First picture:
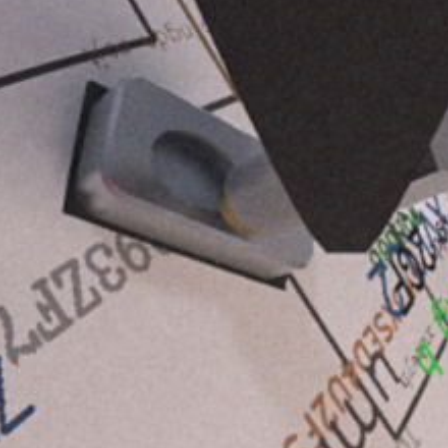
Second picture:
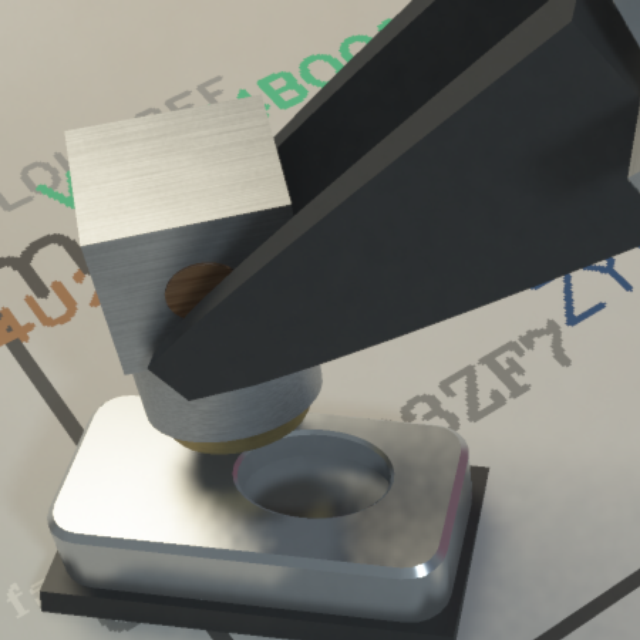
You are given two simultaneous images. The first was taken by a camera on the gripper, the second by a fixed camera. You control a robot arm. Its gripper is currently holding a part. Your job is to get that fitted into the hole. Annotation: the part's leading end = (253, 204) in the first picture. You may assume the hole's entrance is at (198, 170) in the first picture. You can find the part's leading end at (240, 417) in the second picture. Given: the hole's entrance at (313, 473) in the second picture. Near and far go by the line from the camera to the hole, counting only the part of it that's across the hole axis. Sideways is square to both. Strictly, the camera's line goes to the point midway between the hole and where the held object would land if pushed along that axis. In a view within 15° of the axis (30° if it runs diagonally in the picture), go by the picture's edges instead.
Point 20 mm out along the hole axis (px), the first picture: (240, 146)
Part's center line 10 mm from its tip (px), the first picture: (275, 193)
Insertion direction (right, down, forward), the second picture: [0.00, 0.66, 0.75]
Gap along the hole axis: 7.0 mm
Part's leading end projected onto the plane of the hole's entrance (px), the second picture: (245, 438)
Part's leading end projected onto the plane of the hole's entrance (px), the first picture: (238, 211)
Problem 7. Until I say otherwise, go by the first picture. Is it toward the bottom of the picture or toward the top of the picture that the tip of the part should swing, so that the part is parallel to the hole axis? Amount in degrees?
Up, 1°
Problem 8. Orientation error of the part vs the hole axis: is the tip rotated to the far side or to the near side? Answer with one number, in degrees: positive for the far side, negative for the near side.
-1
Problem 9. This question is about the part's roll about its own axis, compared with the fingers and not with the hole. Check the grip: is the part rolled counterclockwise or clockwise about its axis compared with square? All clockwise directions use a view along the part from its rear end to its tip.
Counterclockwise
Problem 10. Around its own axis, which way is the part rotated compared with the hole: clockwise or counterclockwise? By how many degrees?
Counterclockwise, 24°
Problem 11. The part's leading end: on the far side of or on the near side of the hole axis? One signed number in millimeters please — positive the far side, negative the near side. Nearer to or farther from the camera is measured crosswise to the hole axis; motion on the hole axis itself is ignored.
7.9
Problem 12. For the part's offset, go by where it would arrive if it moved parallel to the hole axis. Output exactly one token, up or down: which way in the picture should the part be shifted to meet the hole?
up
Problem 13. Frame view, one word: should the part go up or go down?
up
